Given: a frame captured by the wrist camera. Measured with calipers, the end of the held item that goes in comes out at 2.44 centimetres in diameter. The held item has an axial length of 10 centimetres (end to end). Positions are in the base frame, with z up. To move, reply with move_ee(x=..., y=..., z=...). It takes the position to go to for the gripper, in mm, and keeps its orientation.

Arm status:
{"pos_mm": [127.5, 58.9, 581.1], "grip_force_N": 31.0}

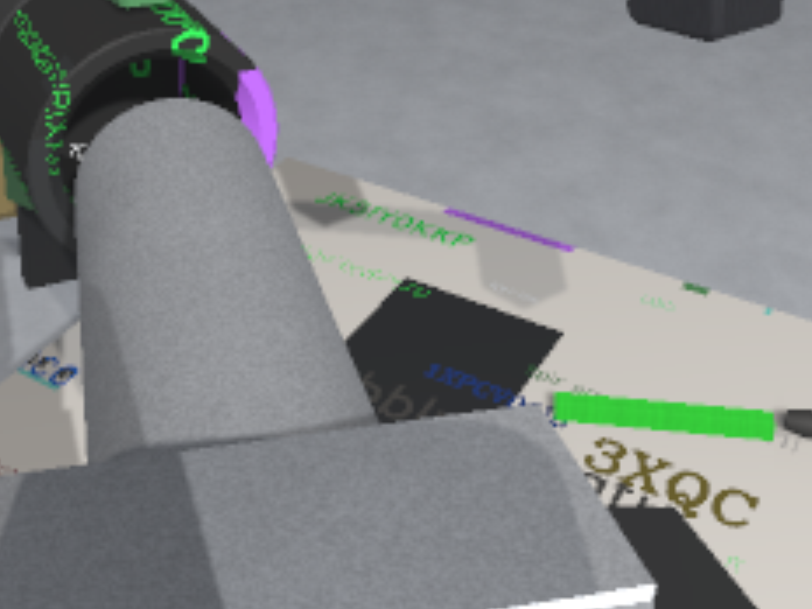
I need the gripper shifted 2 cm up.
move_ee(x=127.5, y=58.9, z=601.1)
